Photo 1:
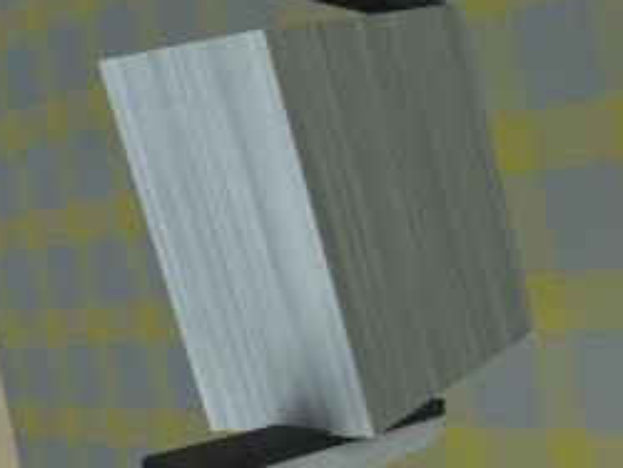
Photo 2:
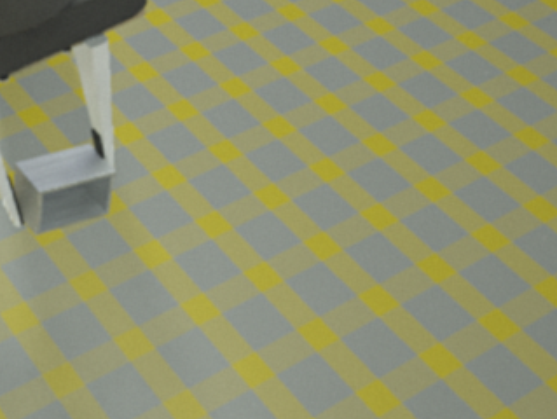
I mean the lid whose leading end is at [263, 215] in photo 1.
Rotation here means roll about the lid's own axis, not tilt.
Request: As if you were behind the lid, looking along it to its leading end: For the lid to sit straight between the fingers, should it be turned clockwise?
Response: yes
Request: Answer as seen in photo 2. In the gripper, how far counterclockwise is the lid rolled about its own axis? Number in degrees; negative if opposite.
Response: -17
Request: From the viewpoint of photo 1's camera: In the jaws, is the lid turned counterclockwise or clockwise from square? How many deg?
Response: 17° counterclockwise
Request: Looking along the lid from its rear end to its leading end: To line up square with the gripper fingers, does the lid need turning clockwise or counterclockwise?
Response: clockwise
